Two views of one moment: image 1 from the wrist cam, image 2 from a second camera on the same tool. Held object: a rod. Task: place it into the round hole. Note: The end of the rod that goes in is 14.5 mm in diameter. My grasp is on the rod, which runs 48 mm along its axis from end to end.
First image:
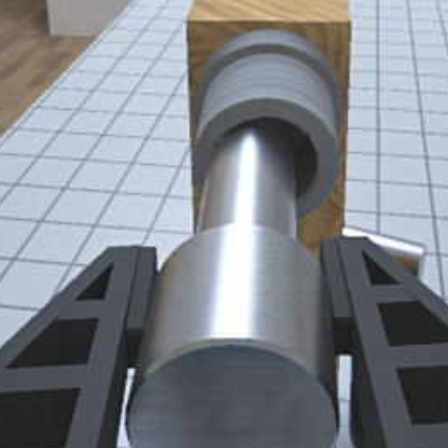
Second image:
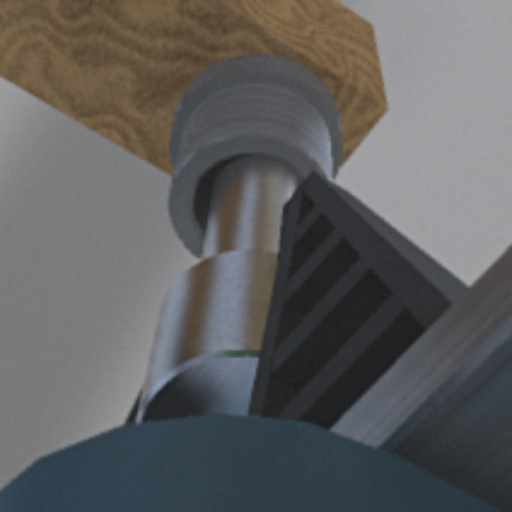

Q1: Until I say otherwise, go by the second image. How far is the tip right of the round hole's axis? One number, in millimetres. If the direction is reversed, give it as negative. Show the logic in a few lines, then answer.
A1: Tip at [260, 196], round hole at [251, 207]
Gap along the axis ≈ 0.2 mm
Pushed straight in, it lands at [260, 196]
Its miss has a component of 8.2 px right
Scale that way ≈ 6.63 px/mm
Offset = 8.2 / 6.63 = 1.2 mm
So: 1.2
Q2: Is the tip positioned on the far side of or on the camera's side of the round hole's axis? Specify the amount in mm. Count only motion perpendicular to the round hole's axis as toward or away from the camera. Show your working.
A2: The second image: tip at [260, 196], round hole at [251, 207]
The first image: tip at [251, 165], round hole at [266, 165]
Let g be the gap along the axis, d the offset away from the second image's camera, and s the offset to the right in the second image
s ≈ 1.2 mm
In the second image it looks -1.7 mm out along the axis: 0.53 g + 0.85 d - 0.01 s = -1.7
In the first image it looks 0.1 mm out along the axis: 0.54 g - 0.45 d - 0.71 s = 0.1
Solving: g = 0.1 mm, d = -2.0 mm
So: 2.0 mm to the camera's side
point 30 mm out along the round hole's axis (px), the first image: [261, 295]
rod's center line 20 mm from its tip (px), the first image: [245, 244]
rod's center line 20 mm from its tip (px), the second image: [254, 276]
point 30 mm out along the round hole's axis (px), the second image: [239, 338]
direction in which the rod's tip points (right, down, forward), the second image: [-0.04, -0.37, 0.93]
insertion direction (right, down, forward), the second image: [-0.04, -0.37, 0.93]
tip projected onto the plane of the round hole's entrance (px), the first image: [251, 165]
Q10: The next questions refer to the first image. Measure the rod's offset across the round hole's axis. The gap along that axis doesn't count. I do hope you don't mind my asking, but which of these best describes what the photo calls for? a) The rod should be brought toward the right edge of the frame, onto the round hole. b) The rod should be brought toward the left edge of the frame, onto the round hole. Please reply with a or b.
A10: a
